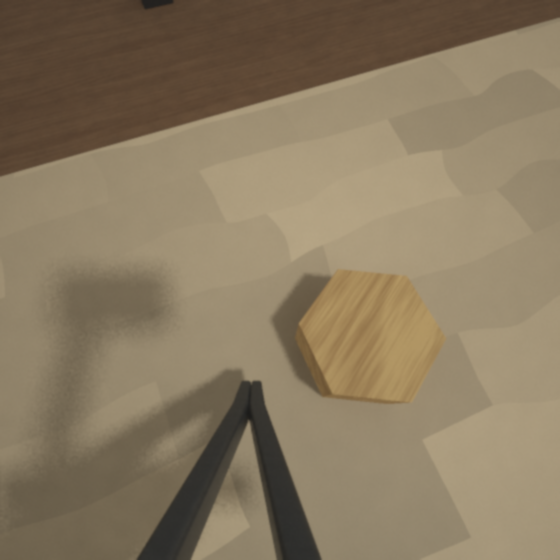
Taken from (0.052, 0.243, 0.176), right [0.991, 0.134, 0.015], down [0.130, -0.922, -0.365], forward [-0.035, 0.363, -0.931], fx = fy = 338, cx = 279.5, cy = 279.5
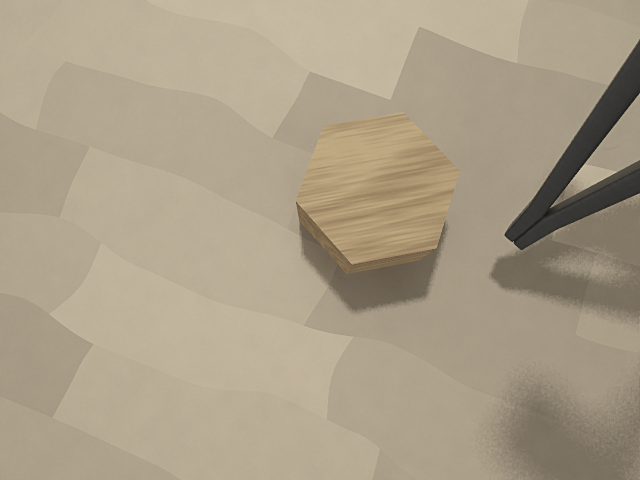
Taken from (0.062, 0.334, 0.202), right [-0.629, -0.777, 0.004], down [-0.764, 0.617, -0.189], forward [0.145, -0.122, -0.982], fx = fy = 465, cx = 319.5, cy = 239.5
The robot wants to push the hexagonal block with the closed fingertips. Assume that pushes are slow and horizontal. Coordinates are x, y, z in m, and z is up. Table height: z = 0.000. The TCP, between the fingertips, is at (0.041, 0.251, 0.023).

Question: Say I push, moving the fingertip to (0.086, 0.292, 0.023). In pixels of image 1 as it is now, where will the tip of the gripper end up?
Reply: (359, 312)

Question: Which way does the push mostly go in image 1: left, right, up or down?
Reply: right

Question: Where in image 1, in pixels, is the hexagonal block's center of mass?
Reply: (363, 338)

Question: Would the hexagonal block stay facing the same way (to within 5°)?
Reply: No

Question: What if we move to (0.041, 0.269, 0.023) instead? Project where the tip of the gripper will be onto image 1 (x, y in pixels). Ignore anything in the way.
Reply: (258, 348)

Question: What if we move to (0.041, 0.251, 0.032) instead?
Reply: (249, 389)

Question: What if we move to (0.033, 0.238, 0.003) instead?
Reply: (233, 419)

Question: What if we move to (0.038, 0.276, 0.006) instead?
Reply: (255, 338)
